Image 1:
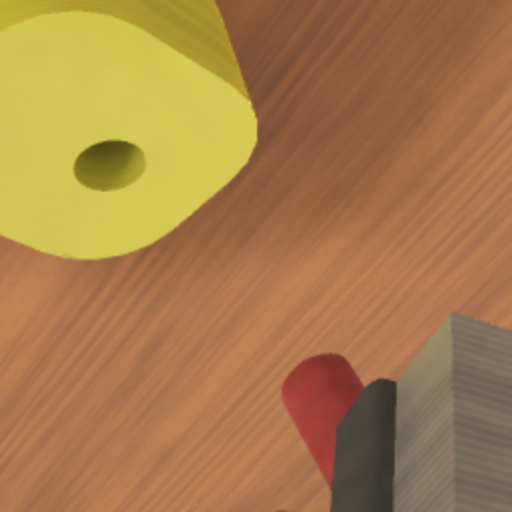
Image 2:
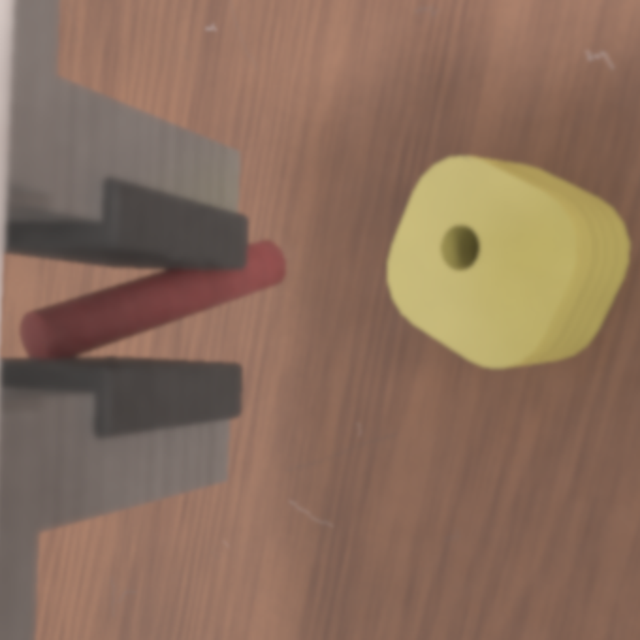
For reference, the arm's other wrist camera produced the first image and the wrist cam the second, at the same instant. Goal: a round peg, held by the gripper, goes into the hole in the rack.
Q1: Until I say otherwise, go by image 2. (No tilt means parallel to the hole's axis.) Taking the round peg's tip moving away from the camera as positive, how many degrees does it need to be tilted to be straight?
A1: 3°
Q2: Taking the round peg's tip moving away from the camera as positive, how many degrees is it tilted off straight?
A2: -3°
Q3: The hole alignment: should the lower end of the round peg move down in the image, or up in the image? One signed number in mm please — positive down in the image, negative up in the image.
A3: -2.2
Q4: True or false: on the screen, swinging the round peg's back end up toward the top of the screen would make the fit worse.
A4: False
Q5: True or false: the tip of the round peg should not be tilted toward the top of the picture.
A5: True
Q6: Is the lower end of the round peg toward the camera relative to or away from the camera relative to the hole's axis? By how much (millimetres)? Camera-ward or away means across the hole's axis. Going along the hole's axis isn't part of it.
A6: Away, 12.1 mm
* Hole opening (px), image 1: (110, 166)
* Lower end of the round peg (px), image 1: (314, 380)
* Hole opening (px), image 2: (460, 247)
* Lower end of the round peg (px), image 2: (271, 262)
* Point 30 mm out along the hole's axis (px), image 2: (317, 244)
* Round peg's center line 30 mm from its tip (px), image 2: (73, 327)
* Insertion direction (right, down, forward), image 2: [0.65, -0.05, 0.75]
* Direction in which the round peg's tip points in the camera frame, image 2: [0.68, -0.28, 0.68]
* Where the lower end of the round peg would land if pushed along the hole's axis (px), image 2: (389, 262)
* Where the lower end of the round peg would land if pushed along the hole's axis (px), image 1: (244, 161)
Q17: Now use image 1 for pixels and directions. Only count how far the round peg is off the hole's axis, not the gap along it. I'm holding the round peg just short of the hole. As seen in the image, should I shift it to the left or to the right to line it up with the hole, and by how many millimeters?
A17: To the left, 11.7 mm
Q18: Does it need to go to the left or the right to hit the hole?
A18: left
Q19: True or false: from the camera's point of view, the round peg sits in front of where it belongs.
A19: False
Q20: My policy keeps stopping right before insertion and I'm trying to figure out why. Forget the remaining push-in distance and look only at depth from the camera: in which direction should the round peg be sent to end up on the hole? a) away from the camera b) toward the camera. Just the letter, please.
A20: b
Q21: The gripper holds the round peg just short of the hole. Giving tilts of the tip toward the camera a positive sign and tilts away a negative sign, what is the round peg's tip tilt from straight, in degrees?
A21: -11°
